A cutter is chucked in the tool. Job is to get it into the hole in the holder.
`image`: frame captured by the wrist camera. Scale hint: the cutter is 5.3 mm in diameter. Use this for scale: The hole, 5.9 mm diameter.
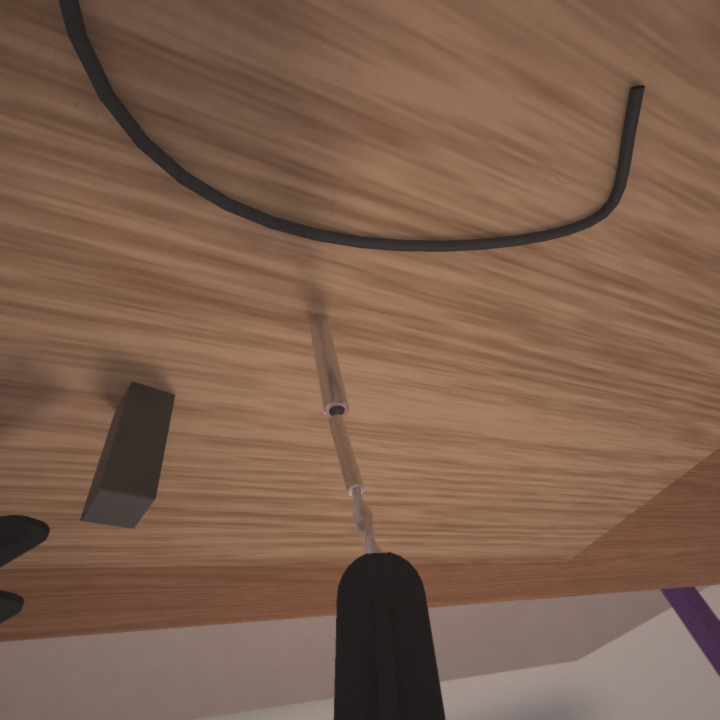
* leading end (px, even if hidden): [335, 419]
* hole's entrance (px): [336, 410]
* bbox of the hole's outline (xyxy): [328, 405, 344, 416]
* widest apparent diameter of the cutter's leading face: 12 px
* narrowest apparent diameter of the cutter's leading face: 9 px
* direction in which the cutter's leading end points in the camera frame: [-0.24, -0.57, 0.79]
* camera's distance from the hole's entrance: 15.7 cm
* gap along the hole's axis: 6.2 mm
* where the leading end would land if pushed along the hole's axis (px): [333, 406]
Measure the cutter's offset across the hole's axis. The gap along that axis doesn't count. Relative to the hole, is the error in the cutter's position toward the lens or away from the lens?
Toward the lens
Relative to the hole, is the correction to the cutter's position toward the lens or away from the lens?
Away from the lens
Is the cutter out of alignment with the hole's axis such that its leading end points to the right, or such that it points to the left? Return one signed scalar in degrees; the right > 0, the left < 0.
-3
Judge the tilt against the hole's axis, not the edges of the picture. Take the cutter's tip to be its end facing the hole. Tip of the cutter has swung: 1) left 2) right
1
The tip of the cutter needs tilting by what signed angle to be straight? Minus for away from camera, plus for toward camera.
+5°
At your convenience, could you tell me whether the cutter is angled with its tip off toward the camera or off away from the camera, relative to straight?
Away
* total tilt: 6°
